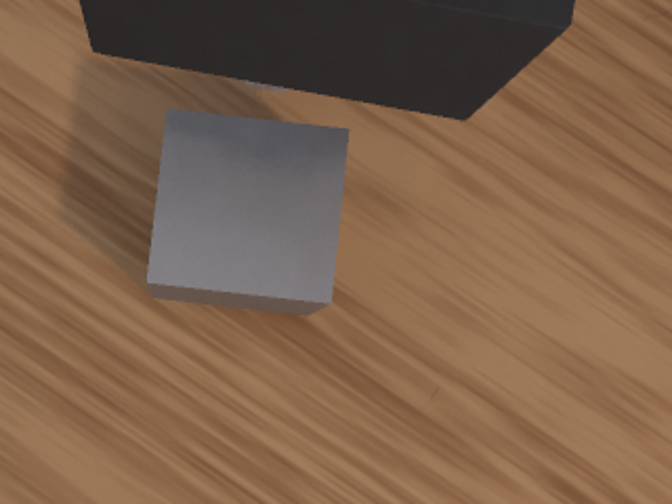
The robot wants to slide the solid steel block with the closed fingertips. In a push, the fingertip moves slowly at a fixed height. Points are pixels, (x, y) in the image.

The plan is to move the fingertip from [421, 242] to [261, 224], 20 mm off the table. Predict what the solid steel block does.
It slides along with almost no turn.
